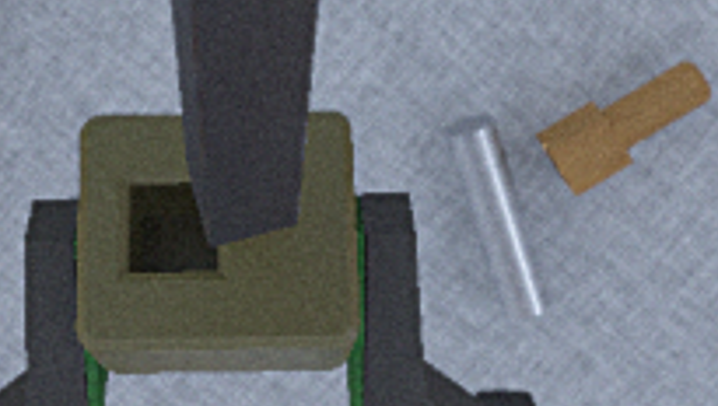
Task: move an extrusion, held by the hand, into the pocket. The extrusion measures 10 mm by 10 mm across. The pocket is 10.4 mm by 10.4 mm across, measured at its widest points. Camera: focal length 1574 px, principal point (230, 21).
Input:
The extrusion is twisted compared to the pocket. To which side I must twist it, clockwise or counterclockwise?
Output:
Clockwise

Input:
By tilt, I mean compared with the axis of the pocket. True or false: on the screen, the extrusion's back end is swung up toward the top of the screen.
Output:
True

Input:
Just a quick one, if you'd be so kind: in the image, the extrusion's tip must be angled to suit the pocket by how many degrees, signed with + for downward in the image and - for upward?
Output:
-7°

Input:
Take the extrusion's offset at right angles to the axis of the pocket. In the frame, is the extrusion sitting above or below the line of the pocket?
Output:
Above

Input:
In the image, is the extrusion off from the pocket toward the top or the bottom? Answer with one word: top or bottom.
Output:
top

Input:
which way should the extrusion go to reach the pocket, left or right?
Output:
left

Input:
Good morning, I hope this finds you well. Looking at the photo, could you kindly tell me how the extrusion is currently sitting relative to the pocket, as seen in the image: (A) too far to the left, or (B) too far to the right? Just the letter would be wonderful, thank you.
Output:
B

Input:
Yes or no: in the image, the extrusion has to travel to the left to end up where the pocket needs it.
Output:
Yes
